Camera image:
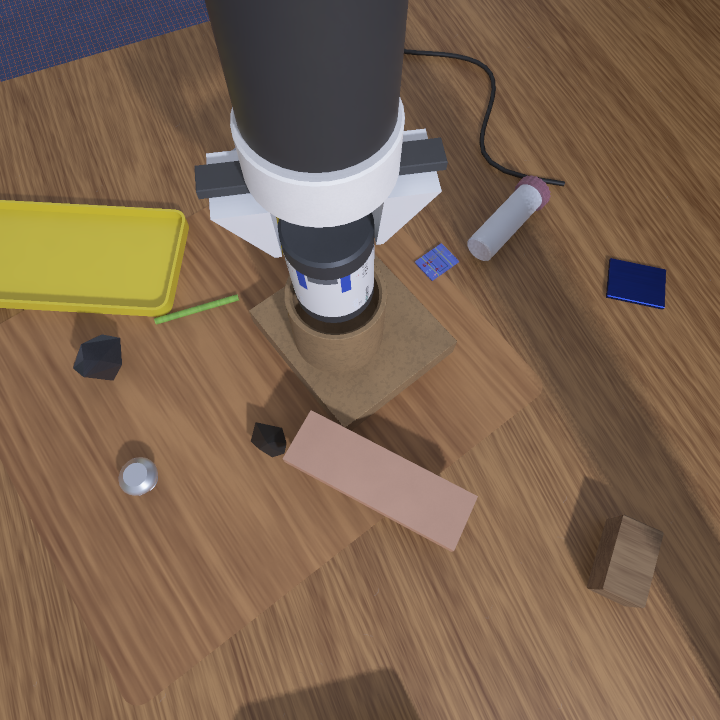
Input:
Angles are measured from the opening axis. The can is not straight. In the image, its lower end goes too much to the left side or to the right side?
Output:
right
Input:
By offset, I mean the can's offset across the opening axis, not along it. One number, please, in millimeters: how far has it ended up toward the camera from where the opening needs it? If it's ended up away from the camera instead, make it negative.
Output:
+1 mm
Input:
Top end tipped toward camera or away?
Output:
toward
